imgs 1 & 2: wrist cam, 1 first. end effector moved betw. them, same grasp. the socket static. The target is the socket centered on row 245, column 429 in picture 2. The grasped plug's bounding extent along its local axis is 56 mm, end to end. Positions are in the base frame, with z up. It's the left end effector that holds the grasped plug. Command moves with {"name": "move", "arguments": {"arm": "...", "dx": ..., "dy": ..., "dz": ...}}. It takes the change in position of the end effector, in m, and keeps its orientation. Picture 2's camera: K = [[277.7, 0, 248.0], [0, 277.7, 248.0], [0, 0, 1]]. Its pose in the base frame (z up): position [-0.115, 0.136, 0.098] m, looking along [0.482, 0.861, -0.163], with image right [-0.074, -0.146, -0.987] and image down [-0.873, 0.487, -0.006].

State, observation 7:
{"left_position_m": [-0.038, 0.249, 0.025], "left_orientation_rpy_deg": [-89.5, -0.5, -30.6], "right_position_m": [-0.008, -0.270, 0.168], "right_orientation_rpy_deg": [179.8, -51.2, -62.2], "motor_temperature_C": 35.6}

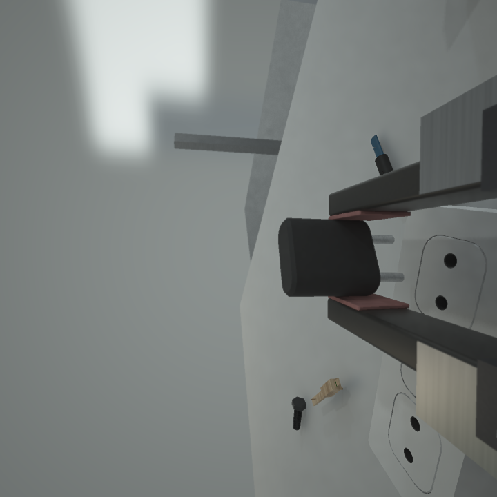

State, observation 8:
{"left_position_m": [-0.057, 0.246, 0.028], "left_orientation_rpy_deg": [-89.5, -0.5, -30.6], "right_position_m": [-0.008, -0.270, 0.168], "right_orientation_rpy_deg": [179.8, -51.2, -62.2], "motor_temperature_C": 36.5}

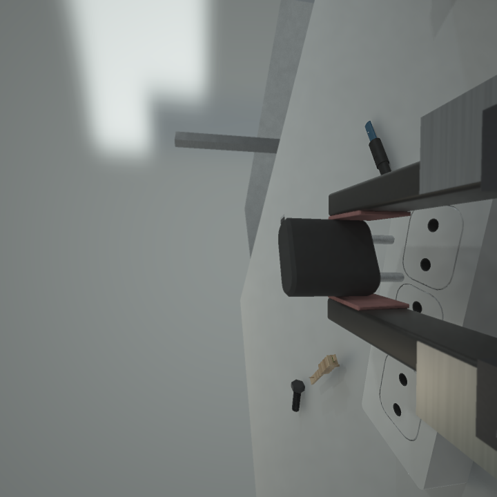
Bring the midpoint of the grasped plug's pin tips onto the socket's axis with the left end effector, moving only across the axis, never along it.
{"name": "move", "arguments": {"arm": "left", "dx": 0.003, "dy": -0.007, "dz": 0.000}}

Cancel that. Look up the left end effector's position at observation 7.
[-0.038, 0.249, 0.025]
